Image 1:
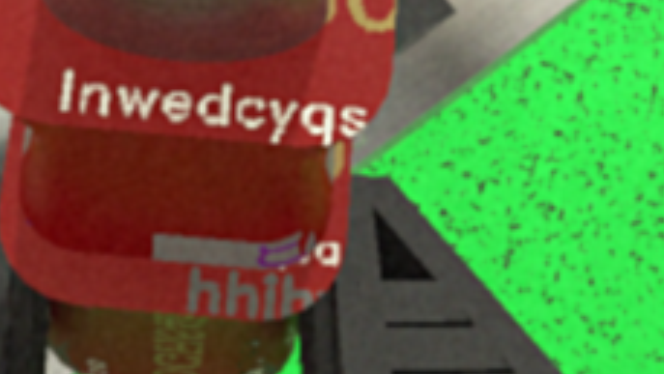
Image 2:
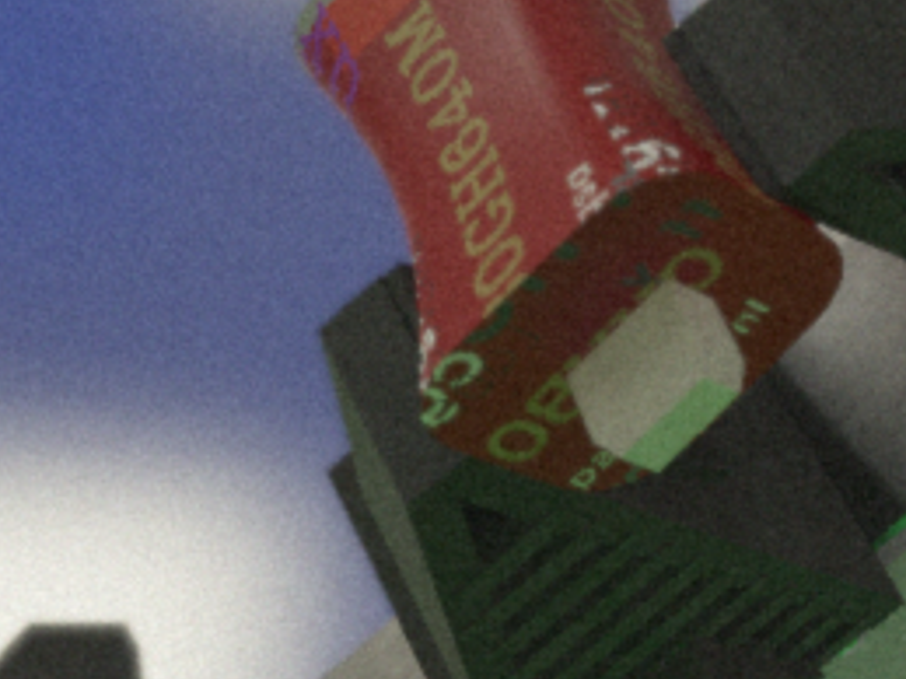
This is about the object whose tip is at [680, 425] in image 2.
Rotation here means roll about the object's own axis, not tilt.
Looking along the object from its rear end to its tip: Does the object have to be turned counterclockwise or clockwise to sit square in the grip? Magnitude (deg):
counterclockwise, 5°
